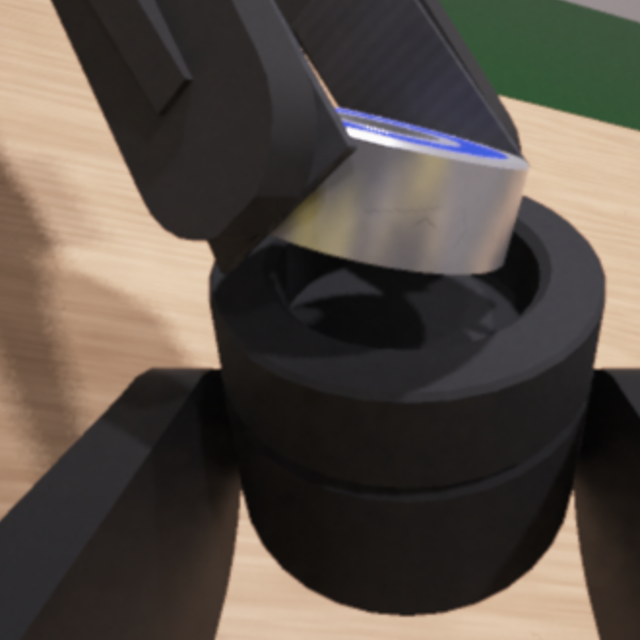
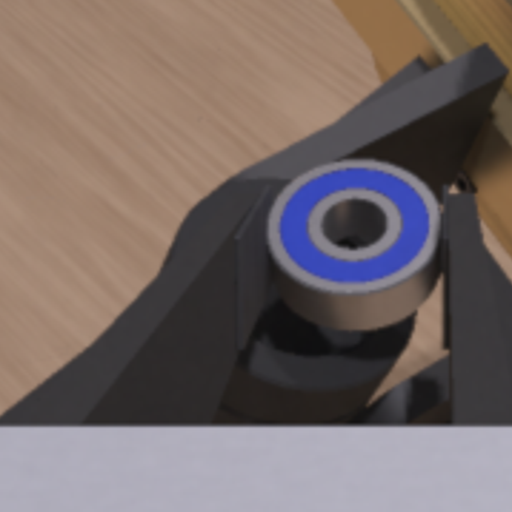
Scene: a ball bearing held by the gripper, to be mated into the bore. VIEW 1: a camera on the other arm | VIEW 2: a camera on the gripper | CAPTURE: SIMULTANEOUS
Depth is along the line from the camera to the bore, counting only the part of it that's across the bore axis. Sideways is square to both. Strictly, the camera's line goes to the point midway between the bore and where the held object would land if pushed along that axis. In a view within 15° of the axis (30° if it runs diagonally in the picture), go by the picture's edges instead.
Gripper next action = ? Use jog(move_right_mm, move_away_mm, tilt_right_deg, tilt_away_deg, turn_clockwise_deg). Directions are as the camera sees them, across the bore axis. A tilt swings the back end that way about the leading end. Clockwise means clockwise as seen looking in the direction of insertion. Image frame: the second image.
jog(-5.1, -2.2, 21, 9, 0)
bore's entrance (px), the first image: (407, 254)
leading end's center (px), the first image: (362, 221)
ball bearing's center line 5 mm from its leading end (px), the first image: (378, 154)
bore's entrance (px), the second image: (298, 277)
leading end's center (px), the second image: (357, 260)
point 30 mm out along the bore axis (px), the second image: (386, 123)
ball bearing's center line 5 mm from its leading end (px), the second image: (355, 234)
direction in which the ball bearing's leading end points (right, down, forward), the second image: [0.00, 0.69, 0.72]
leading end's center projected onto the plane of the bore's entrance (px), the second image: (341, 286)
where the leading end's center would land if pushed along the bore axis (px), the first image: (364, 286)
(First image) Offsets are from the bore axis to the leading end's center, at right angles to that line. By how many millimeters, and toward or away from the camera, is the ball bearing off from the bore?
4 mm toward the camera.
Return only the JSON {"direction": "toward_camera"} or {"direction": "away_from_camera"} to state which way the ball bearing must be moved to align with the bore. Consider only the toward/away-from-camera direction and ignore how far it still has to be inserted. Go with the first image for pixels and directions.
{"direction": "away_from_camera"}
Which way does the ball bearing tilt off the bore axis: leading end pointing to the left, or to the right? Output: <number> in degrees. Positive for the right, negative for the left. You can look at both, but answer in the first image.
-14
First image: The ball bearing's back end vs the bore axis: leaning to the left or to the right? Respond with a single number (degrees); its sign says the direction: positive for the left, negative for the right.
-14
